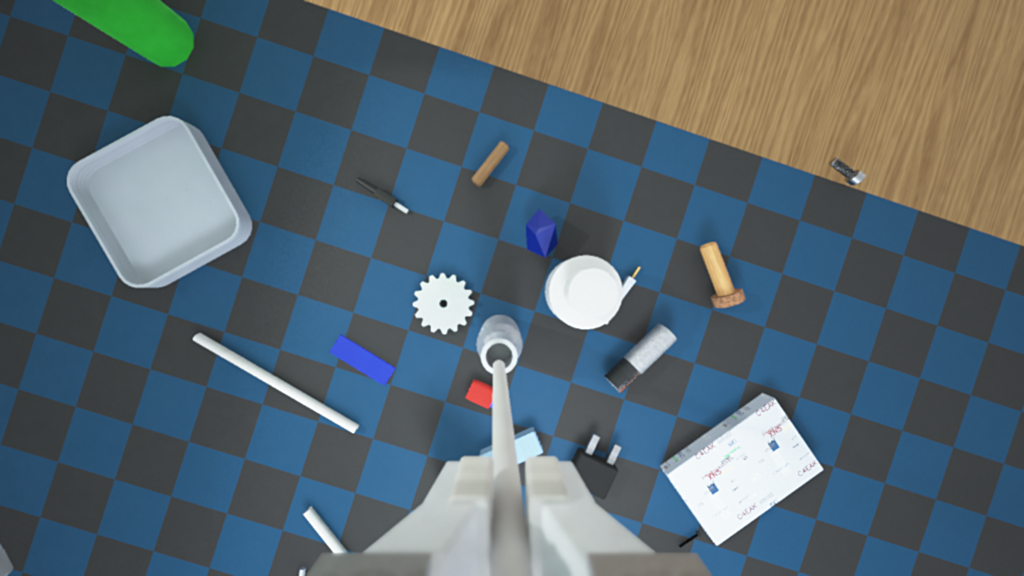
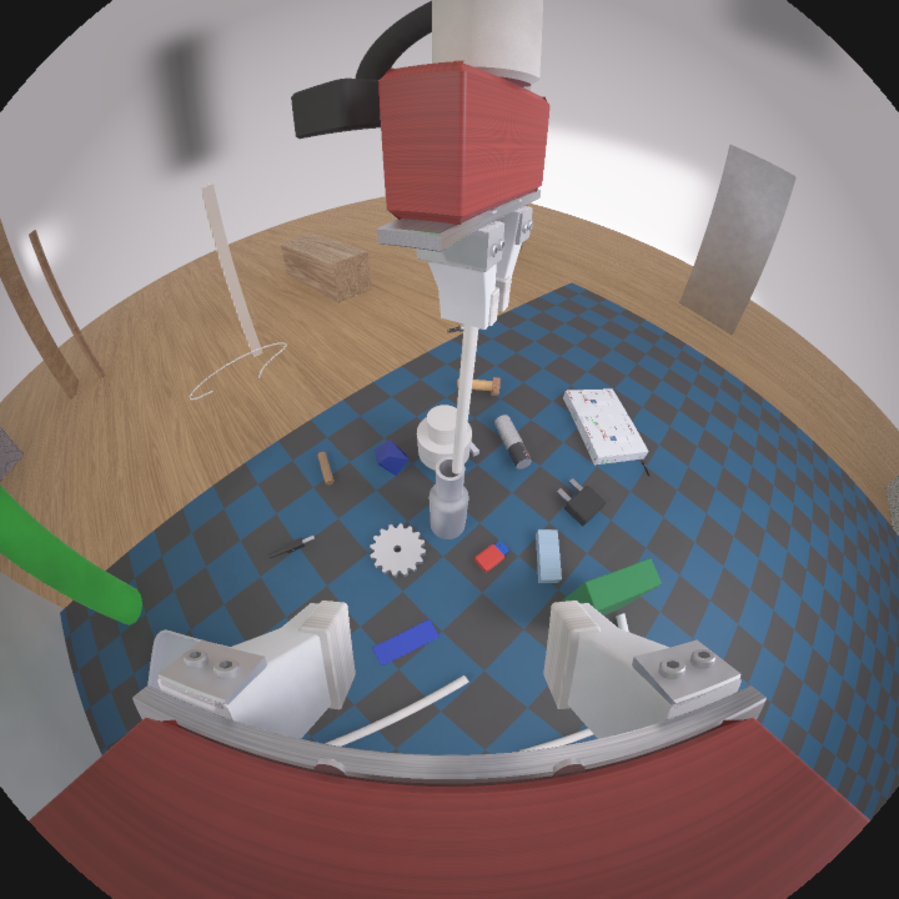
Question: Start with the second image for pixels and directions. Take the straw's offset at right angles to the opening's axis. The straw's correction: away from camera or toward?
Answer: Away from the camera.
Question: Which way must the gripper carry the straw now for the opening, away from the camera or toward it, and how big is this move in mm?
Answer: Away from the camera, 2.5 mm.
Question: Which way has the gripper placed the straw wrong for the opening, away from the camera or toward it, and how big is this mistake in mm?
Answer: Toward the camera, 2.5 mm.
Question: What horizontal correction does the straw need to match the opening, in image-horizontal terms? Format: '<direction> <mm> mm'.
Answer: left 5.2 mm
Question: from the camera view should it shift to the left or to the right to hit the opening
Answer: to the left
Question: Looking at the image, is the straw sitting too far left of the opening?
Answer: No
